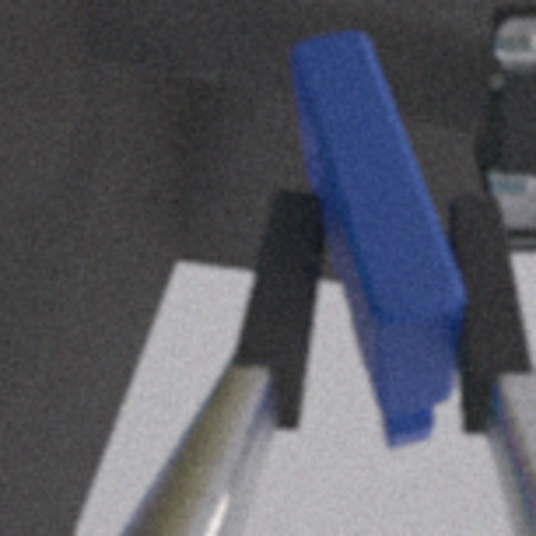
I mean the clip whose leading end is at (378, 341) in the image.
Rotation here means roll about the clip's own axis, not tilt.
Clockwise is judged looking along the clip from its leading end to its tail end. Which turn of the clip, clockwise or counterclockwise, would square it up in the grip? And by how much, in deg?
Counterclockwise, 17 degrees
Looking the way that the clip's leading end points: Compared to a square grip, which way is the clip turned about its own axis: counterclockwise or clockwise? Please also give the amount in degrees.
Counterclockwise, 17 degrees
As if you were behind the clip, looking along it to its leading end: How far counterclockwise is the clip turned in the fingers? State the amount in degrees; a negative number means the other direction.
17
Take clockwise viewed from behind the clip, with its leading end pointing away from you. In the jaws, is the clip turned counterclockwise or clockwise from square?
Counterclockwise
